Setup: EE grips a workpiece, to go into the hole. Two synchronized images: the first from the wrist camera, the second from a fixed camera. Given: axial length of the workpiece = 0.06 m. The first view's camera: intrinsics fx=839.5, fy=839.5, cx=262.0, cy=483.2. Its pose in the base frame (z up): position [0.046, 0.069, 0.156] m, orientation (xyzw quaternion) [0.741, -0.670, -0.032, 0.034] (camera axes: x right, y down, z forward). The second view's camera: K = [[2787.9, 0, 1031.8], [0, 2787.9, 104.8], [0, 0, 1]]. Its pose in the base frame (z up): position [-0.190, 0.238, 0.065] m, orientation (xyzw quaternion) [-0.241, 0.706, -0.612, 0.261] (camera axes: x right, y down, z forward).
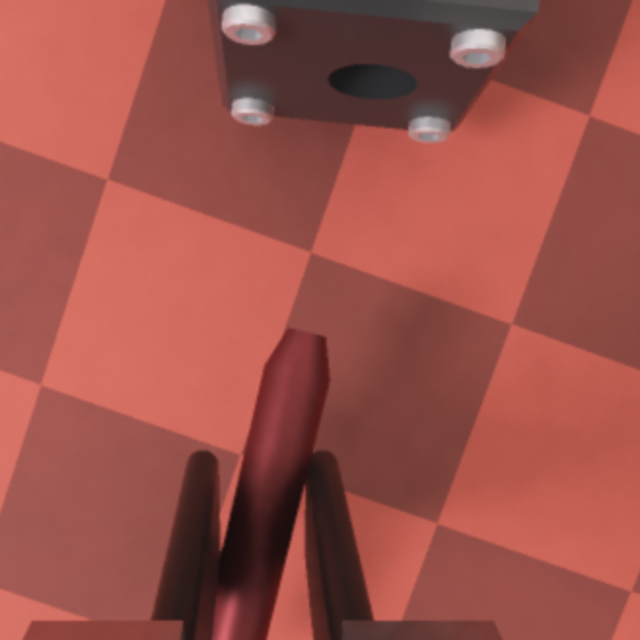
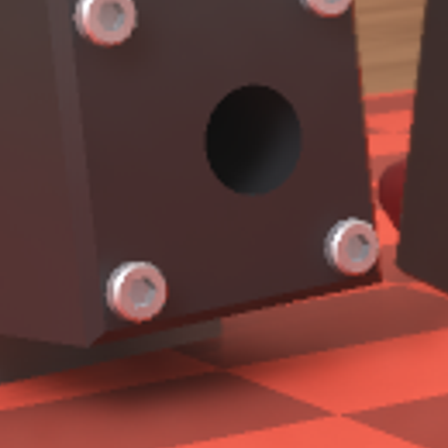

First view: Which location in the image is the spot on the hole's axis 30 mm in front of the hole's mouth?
(349, 292)
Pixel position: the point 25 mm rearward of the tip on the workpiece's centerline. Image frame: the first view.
(269, 489)
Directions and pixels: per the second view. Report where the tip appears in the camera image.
(402, 188)
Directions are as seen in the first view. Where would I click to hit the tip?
(307, 332)
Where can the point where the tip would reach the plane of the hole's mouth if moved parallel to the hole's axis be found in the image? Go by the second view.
(215, 175)
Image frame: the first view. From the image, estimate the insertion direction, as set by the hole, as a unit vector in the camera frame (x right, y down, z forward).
[0.10, -0.99, -0.09]
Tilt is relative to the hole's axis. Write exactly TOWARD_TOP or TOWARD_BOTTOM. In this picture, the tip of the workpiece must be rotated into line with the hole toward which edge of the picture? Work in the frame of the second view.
TOWARD_BOTTOM
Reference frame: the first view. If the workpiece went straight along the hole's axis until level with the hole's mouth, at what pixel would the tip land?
(332, 87)
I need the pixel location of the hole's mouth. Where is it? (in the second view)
(254, 140)
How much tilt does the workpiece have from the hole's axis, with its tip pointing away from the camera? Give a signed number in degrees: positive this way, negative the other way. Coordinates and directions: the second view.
6.4
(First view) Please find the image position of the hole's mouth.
(372, 82)
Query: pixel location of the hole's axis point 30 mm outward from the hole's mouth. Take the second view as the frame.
(407, 148)
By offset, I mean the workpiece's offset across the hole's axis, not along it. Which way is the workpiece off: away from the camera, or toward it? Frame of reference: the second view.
toward
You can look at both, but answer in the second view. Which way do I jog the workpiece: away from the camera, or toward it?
away
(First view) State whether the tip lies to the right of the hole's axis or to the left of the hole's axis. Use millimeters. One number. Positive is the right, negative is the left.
-5.8
